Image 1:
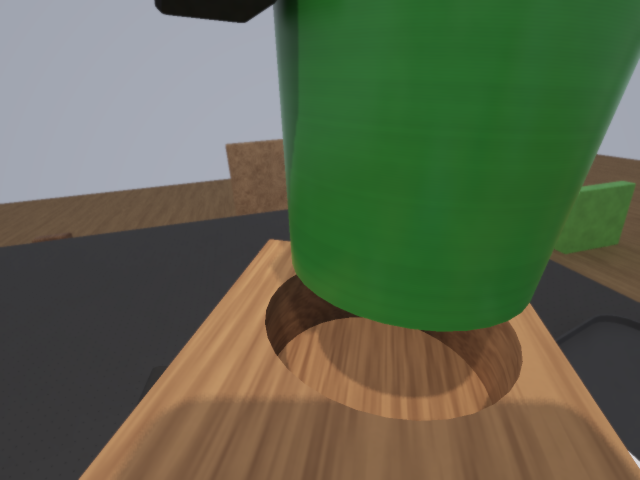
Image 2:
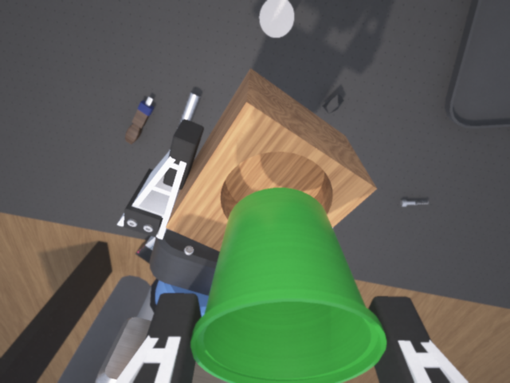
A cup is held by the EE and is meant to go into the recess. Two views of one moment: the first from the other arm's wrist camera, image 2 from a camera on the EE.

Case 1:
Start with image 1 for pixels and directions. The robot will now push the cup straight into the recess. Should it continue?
Yes. It's lined up and straight, so slide it straight in.
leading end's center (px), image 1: (404, 258)
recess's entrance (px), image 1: (386, 314)
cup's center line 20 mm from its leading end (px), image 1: (425, 121)
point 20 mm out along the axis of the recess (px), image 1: (402, 203)
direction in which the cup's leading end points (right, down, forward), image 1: [-0.04, 0.91, 0.41]
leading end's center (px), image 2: (277, 228)
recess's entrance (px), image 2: (276, 201)
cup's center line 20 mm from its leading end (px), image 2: (281, 277)
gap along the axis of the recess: 11.9 mm
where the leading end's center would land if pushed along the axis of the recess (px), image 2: (275, 206)
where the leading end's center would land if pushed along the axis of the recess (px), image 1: (394, 322)
